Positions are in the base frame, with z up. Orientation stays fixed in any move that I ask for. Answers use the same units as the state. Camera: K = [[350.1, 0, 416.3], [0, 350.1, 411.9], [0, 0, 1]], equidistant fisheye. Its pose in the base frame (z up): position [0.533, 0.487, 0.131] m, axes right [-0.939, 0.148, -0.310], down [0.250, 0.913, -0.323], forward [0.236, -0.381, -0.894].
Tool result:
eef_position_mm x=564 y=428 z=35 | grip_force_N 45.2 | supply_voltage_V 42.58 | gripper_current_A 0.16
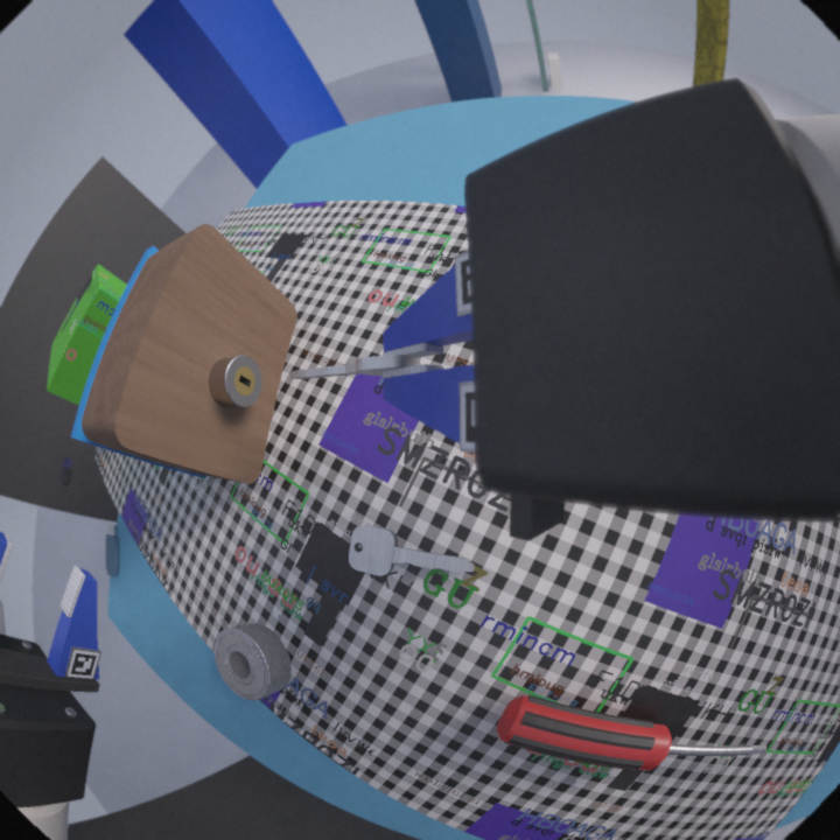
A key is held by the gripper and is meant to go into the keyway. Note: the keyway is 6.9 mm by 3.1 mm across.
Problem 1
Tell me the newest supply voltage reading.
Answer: 42.58 V
